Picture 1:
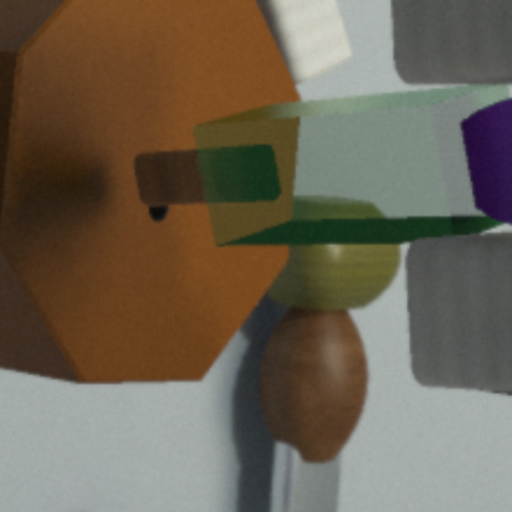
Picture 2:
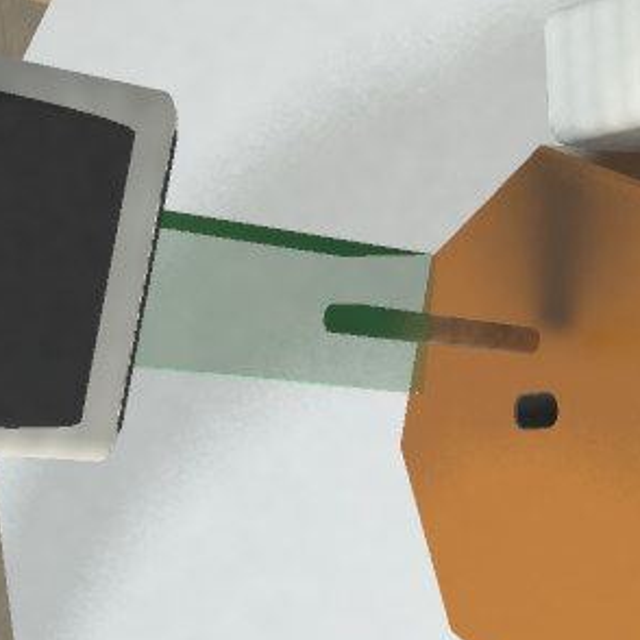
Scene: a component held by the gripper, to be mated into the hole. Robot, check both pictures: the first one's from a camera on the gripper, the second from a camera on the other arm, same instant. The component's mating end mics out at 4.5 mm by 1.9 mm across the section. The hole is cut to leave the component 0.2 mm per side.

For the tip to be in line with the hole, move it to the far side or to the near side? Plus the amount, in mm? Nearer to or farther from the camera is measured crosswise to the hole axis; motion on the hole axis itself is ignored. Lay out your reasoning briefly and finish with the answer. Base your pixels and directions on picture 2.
Picture 2: tip at (517, 340), hole at (535, 411)
Picture 1: tip at (144, 179), hole at (156, 193)
Let g be the gap along the axis, d the offset away from picture 2's camera, and s the offset downward in picture 2
s ≈ -5.0 mm
In picture 2 it looks 1.0 mm out along the axis: 0.8 g + 0.59 d + 0.01 s = 1.0
In picture 1 it looks -1.0 mm across the axis (down is positive): 0.94 d - 0.33 s = -1.0
Solving: g = 3.4 mm, d = -2.8 mm
Answer: far side, 2.8 mm

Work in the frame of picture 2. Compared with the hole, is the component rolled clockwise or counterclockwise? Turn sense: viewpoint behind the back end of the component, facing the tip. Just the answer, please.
clockwise

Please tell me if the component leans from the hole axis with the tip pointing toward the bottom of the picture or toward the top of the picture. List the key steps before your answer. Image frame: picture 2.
Tip at (517, 340)
20 mm back along its center line: (282, 310)
If it were straight, that would be at (259, 343)
The difference has a component of 31.4 px toward the top of the picture
At about 16.07 px/mm, that's 31.4 / 16.07 = 2.0 mm
Its back end leans asin(2.0 / 20) = 6° that way, so its tip points toward the bottom of the picture
Answer: down

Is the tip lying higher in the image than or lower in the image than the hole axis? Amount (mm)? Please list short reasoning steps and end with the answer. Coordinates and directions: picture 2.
Tip at (517, 340), hole at (535, 411)
Gap along the axis ≈ 3.5 mm
Pushed straight in, it lands at (558, 340)
Its miss has a component of 70.2 px toward the top of the picture
Scale that way ≈ 14.17 px/mm
Offset = 70.2 / 14.17 = 5.0 mm
Answer: higher, 5.0 mm

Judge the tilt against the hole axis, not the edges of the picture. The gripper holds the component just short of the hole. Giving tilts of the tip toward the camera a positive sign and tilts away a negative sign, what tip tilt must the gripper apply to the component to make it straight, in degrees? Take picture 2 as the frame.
+8°

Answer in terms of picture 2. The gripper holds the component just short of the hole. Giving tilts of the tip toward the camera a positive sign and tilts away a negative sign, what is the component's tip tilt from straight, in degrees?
-8°
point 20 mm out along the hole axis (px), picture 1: (341, 210)
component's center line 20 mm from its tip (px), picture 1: (314, 170)
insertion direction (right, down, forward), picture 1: [-0.74, -0.03, 0.67]
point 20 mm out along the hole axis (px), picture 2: (288, 419)
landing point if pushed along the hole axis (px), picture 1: (114, 176)

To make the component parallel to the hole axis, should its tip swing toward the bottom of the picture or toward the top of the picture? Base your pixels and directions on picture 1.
up

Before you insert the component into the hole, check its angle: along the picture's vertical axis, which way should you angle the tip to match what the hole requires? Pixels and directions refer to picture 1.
Up
